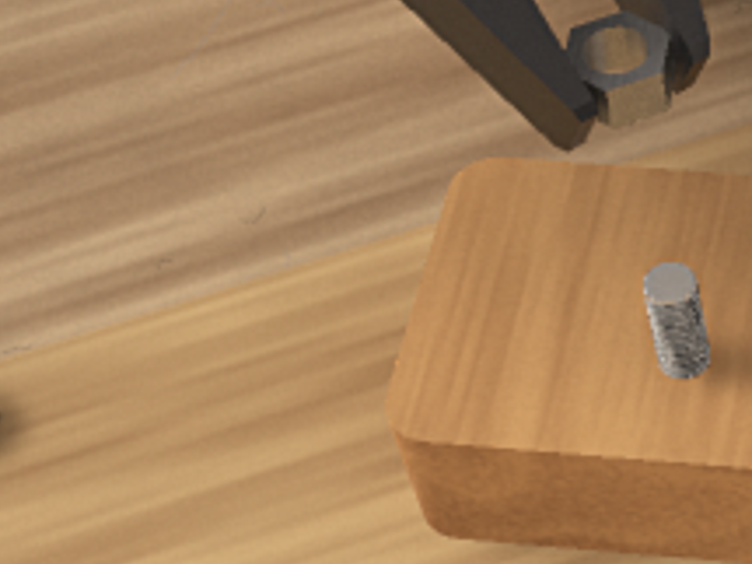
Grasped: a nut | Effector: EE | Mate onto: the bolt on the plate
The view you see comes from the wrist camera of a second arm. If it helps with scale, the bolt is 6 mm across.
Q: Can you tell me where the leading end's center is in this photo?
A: (623, 90)
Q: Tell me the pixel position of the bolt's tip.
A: (669, 281)
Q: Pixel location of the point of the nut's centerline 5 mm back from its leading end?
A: (615, 51)
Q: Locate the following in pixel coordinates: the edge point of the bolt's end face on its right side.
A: (696, 276)
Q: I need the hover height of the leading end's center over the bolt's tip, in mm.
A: 31
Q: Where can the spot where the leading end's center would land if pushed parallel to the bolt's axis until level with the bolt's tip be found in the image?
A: (665, 298)
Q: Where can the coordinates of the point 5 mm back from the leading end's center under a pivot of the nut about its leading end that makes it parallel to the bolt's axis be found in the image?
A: (615, 52)
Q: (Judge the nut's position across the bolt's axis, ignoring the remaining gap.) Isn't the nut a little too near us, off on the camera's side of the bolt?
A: Yes
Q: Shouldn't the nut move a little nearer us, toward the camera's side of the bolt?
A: No
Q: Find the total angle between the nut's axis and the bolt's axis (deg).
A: 2.6
